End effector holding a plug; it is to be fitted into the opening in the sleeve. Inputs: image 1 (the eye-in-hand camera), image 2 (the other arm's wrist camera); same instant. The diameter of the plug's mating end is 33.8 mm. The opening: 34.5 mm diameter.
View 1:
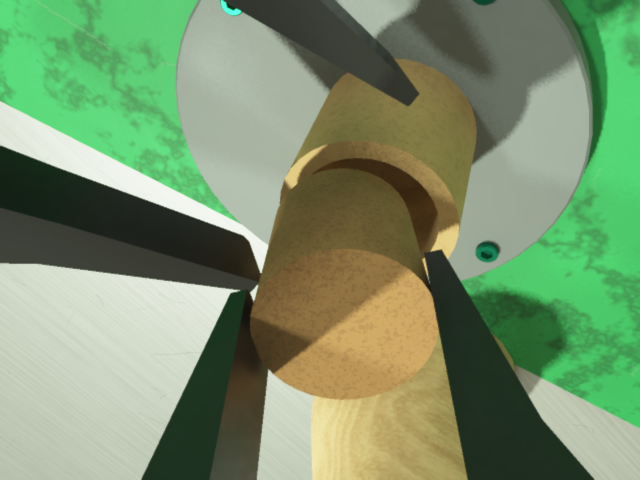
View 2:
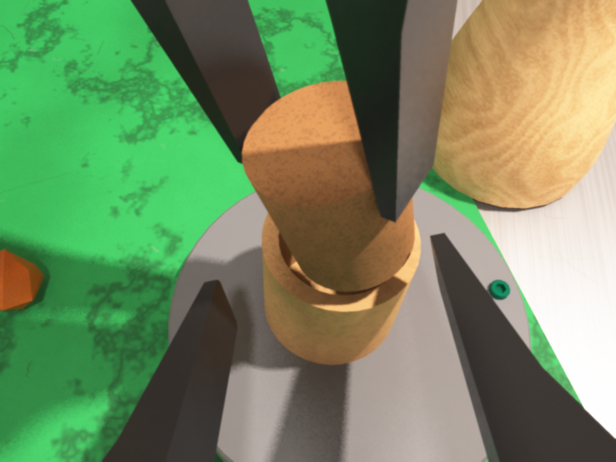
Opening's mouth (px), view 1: [366, 219]
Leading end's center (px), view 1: [342, 230]
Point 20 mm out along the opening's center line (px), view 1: [347, 273]
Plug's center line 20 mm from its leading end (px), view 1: [343, 278]
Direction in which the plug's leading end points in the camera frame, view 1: [0.02, -0.51, 0.86]
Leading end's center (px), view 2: [353, 238]
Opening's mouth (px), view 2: [341, 238]
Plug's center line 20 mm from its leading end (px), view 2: [338, 190]
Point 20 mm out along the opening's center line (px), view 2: [349, 196]
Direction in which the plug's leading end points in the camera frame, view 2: [0.23, 0.57, 0.79]
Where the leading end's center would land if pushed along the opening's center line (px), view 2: [350, 250]
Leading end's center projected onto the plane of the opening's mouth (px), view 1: [348, 213]
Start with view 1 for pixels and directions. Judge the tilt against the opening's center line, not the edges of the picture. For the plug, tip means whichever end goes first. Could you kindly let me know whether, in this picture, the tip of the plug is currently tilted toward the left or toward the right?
The tip is tilted toward the left.
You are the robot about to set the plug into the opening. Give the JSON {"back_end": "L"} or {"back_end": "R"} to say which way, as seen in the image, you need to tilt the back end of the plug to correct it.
{"back_end": "L"}
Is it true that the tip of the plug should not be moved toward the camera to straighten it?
No
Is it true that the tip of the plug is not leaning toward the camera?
Yes
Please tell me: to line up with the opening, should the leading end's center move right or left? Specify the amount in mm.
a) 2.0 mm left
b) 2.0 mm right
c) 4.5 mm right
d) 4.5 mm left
c
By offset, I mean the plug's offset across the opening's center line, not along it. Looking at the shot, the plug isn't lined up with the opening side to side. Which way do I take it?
Right
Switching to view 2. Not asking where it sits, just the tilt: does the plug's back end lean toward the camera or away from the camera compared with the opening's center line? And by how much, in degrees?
Away, 1°
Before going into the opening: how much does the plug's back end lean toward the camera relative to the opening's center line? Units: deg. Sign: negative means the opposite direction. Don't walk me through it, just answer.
-1
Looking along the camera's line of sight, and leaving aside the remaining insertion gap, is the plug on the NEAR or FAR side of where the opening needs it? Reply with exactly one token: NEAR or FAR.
NEAR
